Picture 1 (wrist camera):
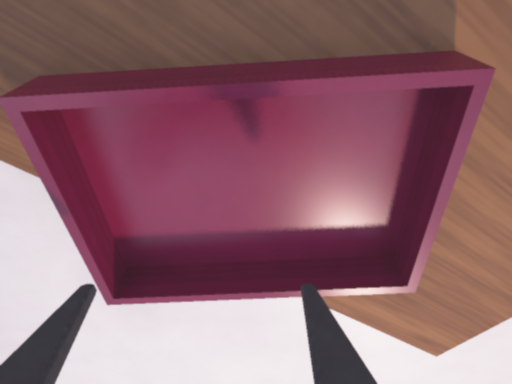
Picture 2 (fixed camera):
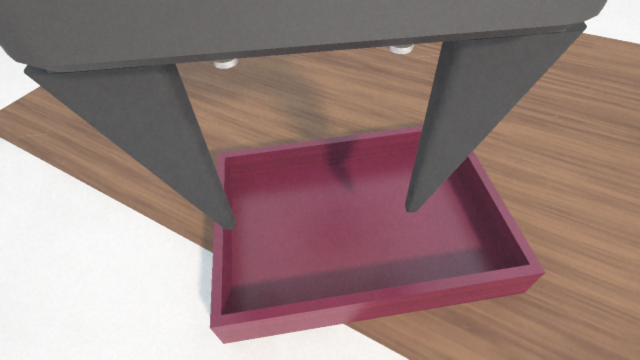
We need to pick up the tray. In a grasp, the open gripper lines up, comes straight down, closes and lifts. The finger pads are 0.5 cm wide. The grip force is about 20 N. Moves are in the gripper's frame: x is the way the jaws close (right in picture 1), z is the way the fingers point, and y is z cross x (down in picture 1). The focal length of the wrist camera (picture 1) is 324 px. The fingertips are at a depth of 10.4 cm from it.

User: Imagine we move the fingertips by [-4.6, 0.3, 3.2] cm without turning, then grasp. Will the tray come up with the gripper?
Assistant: Yes.
